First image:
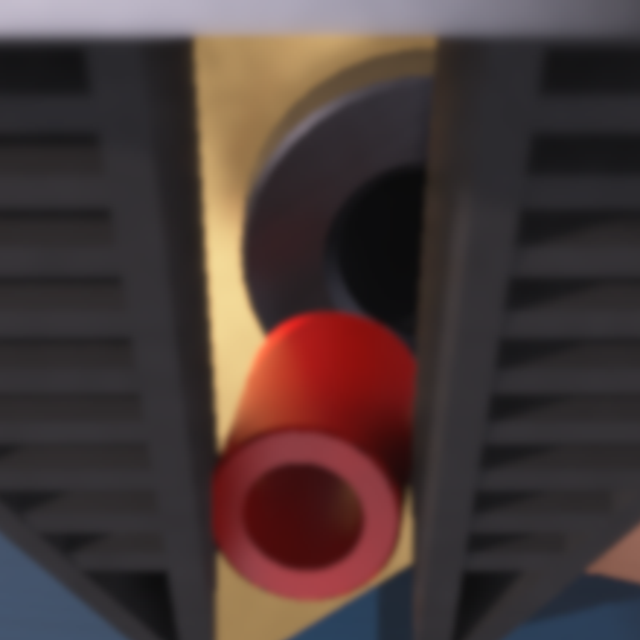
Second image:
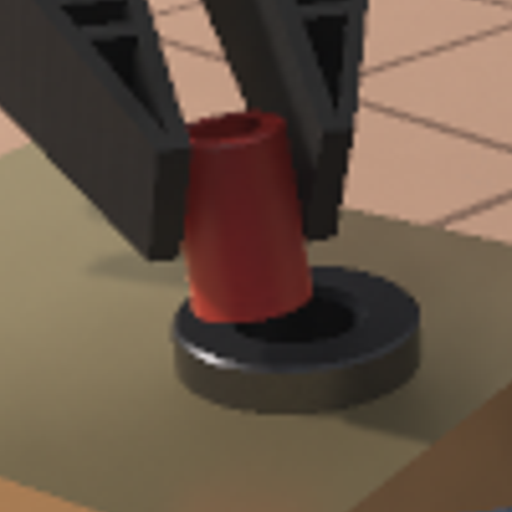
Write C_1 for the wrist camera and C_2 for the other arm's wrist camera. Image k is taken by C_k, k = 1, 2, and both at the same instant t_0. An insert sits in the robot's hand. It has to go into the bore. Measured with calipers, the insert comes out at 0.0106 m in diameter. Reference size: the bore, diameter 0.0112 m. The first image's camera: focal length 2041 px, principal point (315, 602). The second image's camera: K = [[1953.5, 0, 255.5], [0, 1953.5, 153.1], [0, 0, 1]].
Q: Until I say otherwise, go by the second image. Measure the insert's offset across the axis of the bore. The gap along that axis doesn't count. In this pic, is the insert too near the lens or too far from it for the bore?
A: Too near
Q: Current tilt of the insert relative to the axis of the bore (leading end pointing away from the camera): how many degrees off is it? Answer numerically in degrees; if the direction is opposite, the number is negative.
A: -4
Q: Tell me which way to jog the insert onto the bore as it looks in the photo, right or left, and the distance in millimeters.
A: Right, 4 millimeters
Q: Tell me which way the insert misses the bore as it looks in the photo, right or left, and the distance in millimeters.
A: Left, 4 millimeters
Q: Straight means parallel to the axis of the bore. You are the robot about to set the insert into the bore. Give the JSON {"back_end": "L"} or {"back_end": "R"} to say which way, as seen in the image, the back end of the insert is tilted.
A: {"back_end": "L"}
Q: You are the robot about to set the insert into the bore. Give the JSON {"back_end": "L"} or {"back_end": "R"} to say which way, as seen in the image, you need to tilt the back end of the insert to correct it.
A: {"back_end": "R"}
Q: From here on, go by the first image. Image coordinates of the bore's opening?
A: (430, 261)
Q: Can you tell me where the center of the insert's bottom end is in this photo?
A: (335, 395)
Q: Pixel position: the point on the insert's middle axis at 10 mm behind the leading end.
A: (315, 469)
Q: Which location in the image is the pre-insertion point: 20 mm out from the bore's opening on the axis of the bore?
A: (436, 435)
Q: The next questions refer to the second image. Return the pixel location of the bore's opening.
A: (295, 313)
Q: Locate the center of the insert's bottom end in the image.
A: (253, 299)
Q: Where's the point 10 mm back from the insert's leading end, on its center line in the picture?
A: (234, 191)
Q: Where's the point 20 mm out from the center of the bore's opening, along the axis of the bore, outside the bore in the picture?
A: (285, 107)
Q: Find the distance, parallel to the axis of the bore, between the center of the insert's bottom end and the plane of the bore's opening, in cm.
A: 0.5 cm
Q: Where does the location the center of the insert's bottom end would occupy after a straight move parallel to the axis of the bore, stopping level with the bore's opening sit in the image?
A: (256, 351)
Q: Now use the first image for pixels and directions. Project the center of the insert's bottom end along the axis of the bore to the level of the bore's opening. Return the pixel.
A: (336, 354)
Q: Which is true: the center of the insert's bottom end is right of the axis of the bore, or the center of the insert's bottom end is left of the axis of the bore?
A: left
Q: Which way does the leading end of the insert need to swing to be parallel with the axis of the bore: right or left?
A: left
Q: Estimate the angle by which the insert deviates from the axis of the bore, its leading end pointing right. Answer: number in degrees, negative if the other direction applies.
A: +5
